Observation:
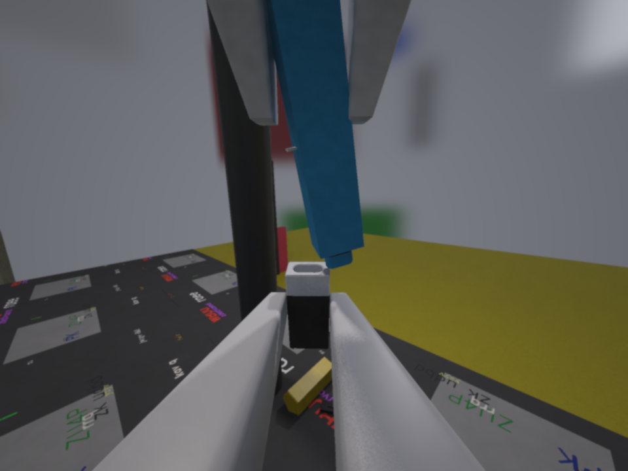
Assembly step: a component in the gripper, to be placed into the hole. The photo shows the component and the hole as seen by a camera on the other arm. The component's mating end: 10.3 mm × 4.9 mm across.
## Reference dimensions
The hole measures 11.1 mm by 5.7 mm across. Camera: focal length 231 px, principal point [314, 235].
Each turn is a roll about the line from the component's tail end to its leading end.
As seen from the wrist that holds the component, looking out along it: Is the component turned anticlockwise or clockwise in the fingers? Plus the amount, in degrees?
16° anticlockwise
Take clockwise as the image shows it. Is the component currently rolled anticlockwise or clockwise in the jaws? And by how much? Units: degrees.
16° anticlockwise
